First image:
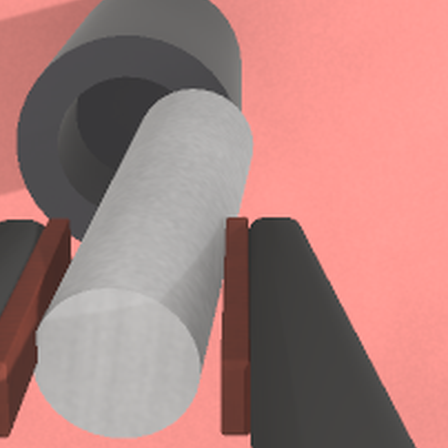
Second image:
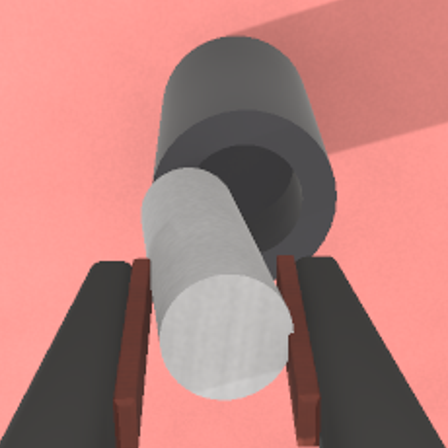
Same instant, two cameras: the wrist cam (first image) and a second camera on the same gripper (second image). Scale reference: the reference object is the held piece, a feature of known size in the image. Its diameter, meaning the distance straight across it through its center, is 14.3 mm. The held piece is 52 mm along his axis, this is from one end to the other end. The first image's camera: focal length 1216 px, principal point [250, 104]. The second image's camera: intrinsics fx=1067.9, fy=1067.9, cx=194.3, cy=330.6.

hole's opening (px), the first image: [129, 146]
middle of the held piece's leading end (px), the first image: [195, 144]
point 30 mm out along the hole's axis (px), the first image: [102, 222]
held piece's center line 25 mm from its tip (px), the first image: [164, 229]
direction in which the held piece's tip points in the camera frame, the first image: [0.09, -0.33, 0.94]
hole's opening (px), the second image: [243, 201]
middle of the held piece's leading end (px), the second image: [188, 214]
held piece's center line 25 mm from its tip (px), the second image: [203, 263]
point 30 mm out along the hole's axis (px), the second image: [251, 283]
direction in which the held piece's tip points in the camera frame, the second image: [-0.09, -0.36, 0.93]
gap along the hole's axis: 2.6 mm
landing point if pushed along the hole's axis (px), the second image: [188, 208]
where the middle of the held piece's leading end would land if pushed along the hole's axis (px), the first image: [196, 138]
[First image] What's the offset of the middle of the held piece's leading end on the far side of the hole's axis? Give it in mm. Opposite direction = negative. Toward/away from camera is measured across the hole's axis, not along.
-3.0
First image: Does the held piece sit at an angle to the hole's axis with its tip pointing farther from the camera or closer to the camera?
closer
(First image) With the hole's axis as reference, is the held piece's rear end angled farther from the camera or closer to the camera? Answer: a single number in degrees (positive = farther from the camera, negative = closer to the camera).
7.2
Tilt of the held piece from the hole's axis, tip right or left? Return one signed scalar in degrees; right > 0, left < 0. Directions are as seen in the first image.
3.7
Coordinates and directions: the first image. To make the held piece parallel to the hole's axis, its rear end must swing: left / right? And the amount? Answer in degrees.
3.7° right
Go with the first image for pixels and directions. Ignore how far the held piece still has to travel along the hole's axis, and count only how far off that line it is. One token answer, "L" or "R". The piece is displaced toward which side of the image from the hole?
R
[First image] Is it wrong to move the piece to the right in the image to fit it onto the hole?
Yes
